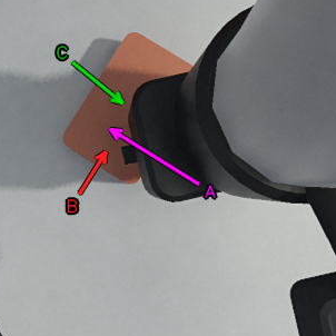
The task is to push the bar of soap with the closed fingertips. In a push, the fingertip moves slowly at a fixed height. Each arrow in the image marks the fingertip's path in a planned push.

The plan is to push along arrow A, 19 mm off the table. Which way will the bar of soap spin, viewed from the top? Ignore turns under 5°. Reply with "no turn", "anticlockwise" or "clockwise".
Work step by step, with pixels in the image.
The push goes from [197, 183] to [111, 129].
In the image, it goes mostly left.
The center of mass is at [131, 109].
The push's line passes below the center of mass.
Pushing left, below the center of mass, turns it clockwise.
Answer: clockwise
